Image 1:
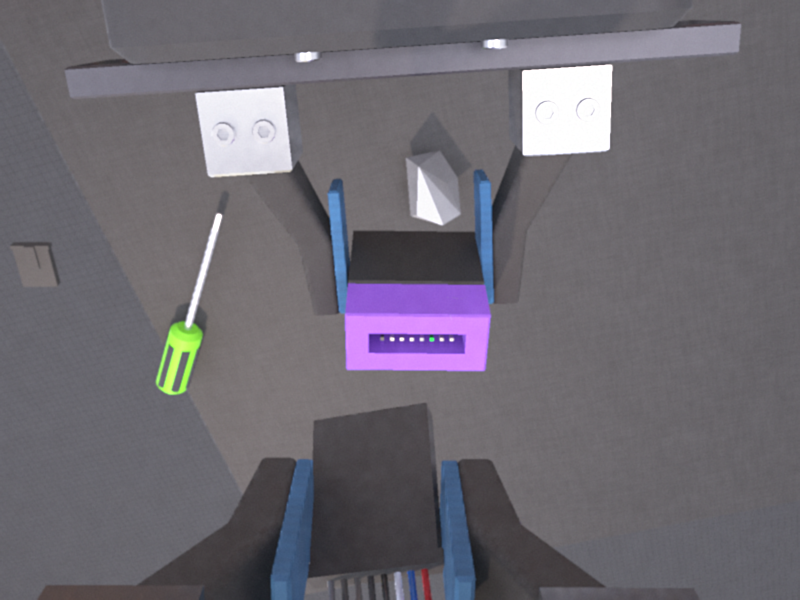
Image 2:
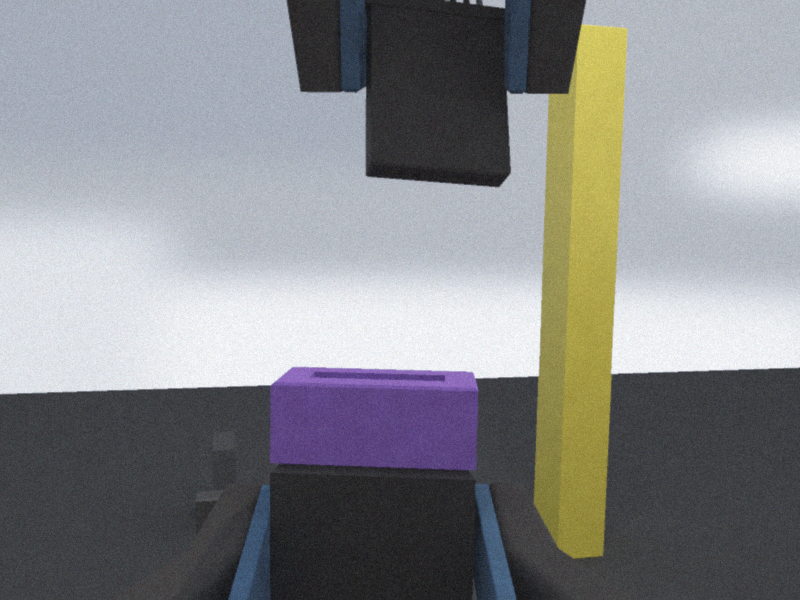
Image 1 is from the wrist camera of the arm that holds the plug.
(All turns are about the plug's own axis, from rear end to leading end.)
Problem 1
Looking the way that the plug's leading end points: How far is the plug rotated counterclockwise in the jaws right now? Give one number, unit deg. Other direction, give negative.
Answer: 15

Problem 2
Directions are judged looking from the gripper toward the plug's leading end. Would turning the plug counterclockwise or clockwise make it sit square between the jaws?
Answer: Clockwise

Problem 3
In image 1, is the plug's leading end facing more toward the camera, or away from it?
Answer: Away

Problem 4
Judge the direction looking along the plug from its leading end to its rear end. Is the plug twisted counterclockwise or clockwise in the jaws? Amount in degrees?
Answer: Clockwise, 15 degrees
